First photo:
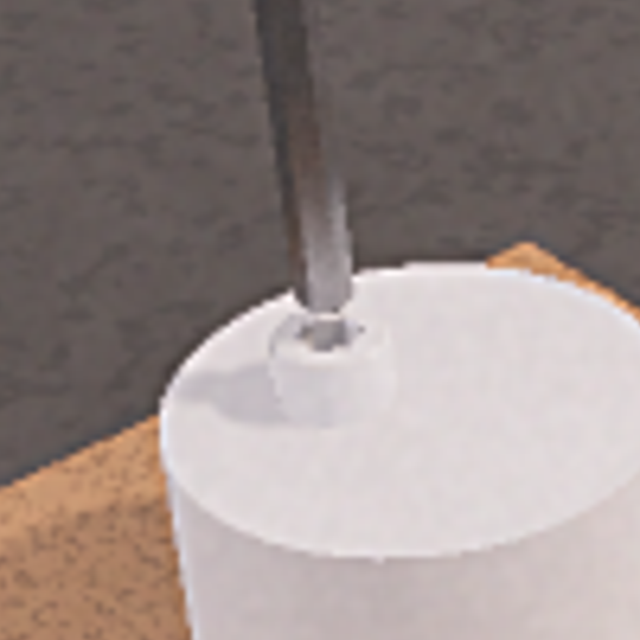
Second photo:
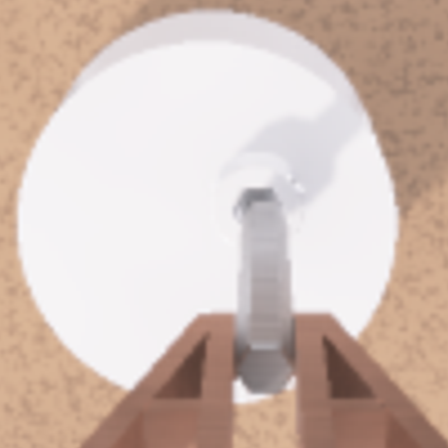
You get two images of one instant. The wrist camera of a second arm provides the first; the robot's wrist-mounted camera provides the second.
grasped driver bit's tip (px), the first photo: x=326, y=301
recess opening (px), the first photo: x=329, y=333
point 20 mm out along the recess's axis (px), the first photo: x=309, y=173
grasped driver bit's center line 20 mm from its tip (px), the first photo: x=304, y=141
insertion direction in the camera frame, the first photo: [0.06, 0.79, 0.61]
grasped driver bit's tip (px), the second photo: x=264, y=220
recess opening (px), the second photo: x=257, y=209
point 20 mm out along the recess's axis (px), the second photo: x=258, y=250
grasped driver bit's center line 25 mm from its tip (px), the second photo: x=264, y=271
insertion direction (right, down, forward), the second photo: [-0.02, -0.35, 0.94]
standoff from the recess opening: 3.4 mm
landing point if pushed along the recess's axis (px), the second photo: x=264, y=213
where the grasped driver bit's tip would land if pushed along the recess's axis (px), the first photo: x=329, y=327
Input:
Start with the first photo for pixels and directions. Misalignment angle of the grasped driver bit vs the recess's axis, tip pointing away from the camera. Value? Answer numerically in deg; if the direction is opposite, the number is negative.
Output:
1
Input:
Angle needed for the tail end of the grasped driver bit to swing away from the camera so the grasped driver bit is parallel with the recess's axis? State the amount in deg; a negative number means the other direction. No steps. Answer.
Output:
1
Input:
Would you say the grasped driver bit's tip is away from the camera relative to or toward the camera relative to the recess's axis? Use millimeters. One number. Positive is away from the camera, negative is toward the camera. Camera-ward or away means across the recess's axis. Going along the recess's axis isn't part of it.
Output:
1.1
